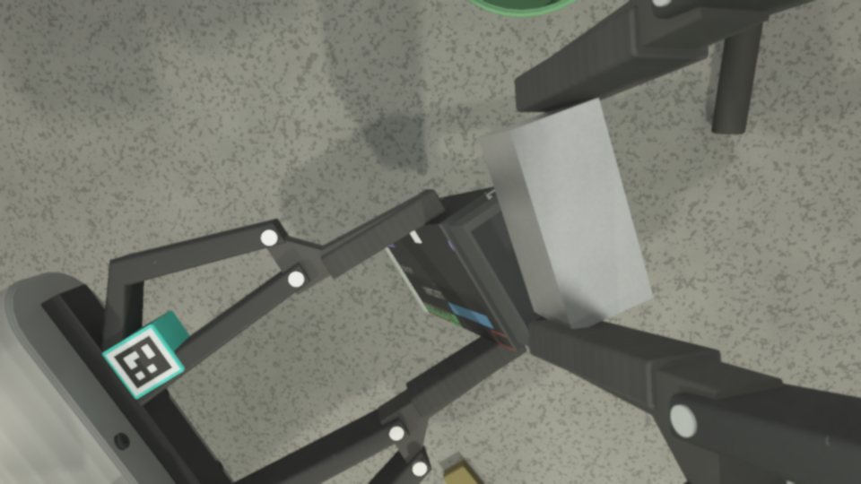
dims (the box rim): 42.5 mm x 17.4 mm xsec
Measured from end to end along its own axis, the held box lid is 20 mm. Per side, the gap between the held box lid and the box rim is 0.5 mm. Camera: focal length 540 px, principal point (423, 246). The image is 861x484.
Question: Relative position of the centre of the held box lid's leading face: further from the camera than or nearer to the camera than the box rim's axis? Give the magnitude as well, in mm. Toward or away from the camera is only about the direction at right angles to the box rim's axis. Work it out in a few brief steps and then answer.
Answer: Leading end at (543, 212), box rim at (524, 272)
Gap along the axis ≈ 19.4 mm
Pushed straight on, it lands at (509, 215)
Its miss has a component of 17.2 px nearer to the camera
Scale that way ≈ 3.19 px/mm
Offset = 17.2 / 3.19 = 5.4 mm
Final answer: 5.4 mm nearer
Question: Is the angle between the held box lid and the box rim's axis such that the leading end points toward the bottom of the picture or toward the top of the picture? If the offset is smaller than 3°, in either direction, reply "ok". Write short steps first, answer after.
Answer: Leading end at (543, 212)
20 mm back along its center line: (584, 218)
If it were straight, that would be at (590, 208)
The difference has a component of 10.3 px toward the bottom of the picture
At about 4.7 px/mm, that's 10.3 / 4.7 = 2.2 mm
Its tail end leans asin(2.2 / 20) = 6° that way, so its leading end points toward the top of the picture
Final answer: Up
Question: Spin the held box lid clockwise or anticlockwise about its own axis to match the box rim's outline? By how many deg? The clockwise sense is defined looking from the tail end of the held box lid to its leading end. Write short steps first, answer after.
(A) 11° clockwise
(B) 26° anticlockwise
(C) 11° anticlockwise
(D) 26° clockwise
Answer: Across its leading end, its midline runs from (516, 123) to (569, 295)
Matched to the box rim, that would run from (500, 130) to (583, 287)
So it's rolled about 11° clockwise
Final answer: C
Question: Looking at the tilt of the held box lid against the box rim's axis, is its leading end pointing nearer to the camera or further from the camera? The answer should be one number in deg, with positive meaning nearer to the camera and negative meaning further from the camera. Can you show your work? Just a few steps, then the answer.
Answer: If it were straight, the held box lid would be seen about 29° from end-on
It's seen about 26° from end-on
Its tail end leans 29 - 26 = 3° nearer to the camera, so its leading end points further from the camera
Final answer: -3
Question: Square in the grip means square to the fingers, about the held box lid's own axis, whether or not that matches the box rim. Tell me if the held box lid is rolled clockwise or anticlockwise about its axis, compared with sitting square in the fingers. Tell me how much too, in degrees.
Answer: 18° anticlockwise
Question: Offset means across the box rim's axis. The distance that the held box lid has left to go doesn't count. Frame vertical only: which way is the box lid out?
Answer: Toward the top
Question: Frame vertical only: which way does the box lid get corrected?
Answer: Toward the bottom
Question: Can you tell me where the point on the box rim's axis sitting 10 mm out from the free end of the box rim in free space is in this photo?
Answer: (541, 275)
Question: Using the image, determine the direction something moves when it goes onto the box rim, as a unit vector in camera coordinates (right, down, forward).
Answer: [-0.29, -0.02, 0.96]
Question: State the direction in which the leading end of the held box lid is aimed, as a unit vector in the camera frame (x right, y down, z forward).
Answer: [-0.23, -0.13, 0.97]
